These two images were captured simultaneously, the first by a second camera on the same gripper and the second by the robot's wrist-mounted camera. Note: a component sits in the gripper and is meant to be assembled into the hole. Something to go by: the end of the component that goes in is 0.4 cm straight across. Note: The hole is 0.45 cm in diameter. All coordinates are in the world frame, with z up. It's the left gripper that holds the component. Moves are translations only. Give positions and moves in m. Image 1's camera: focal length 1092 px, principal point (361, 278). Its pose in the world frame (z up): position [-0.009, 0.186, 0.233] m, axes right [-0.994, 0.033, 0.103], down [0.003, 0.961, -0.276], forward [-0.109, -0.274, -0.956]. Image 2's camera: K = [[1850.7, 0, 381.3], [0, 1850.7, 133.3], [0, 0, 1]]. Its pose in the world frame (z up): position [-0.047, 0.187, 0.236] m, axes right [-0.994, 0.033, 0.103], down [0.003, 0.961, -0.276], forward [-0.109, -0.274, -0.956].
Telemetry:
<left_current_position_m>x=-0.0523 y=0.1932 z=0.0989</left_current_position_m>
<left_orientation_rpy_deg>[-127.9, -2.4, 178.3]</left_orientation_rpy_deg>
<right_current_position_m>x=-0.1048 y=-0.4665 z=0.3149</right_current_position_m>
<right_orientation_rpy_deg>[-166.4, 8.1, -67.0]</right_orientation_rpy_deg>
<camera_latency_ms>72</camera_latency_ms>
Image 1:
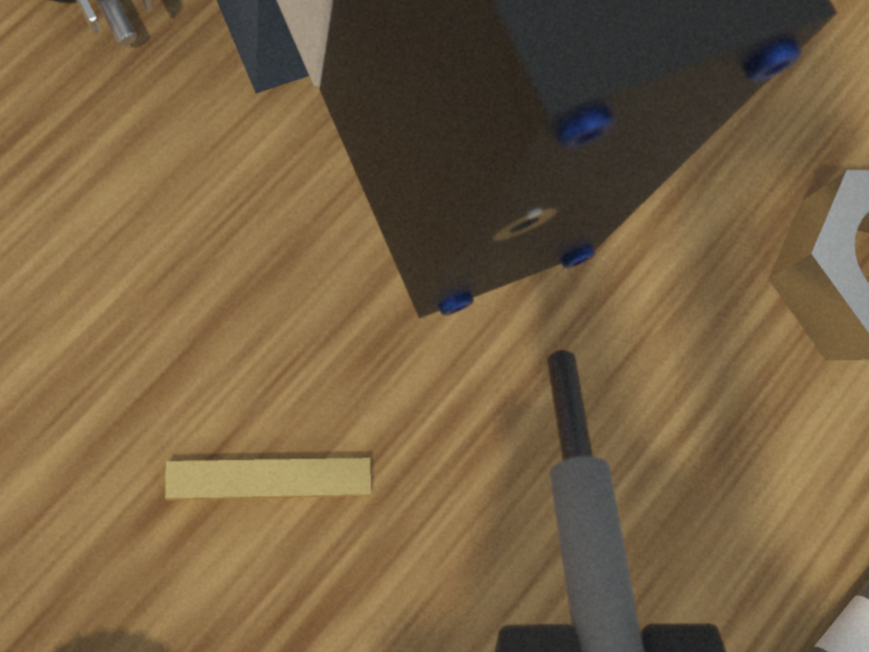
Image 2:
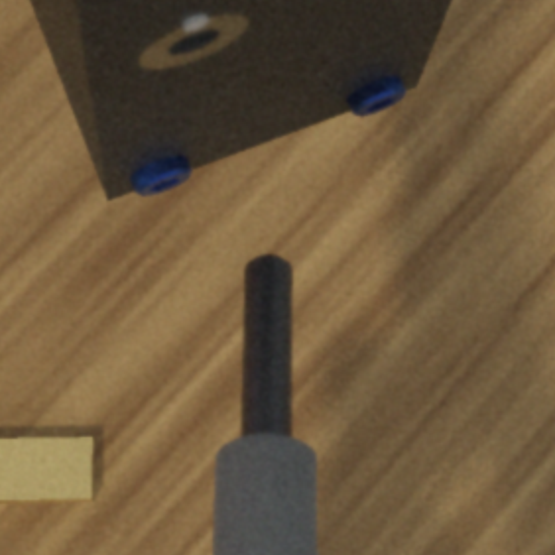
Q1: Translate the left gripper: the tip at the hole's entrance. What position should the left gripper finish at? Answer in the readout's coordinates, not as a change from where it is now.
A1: x=-0.0462 y=0.1767 z=0.1075
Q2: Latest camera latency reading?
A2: 72 ms
